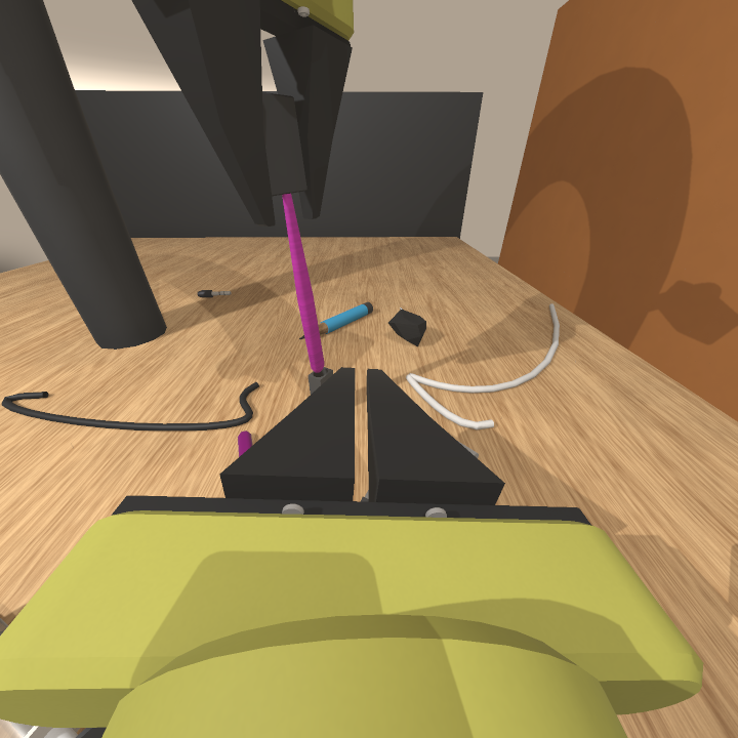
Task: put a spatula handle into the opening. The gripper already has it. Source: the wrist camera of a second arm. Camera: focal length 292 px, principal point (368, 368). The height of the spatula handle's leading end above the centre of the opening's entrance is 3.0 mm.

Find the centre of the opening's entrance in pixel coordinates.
(320, 372)

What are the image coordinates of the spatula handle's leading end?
(318, 370)

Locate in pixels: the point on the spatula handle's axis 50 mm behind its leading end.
(307, 310)

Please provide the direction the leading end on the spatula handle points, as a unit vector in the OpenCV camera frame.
[0.05, 0.81, 0.59]

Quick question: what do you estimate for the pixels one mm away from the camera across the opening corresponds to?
0.7

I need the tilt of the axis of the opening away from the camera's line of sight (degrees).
56°

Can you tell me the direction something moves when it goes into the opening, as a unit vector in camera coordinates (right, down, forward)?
[0.00, 0.83, 0.55]

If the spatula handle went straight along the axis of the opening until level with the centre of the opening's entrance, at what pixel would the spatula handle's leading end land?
(319, 373)

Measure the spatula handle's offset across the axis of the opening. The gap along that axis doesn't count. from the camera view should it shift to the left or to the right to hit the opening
to the right

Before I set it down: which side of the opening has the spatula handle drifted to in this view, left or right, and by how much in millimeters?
Left, 1.2 millimeters

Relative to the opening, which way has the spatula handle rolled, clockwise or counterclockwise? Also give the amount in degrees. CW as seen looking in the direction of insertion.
Unclear from this view: somewhere between 28° clockwise and 1° counterclockwise. I'd look again from closer, or from another side.

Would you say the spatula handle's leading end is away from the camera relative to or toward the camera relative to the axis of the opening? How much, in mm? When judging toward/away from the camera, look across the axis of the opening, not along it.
Toward, 1.0 mm

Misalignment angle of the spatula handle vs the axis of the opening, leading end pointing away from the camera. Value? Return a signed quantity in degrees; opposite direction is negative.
2

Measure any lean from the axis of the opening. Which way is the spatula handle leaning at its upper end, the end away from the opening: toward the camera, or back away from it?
Toward the camera

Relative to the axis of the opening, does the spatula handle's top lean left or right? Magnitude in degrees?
Left, 3°

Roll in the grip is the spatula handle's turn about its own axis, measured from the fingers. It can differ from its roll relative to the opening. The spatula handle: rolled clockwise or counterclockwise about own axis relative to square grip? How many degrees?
Can't tell exactly from this view: somewhere between 27° clockwise and 2° counterclockwise. A closer look or another angle would help.
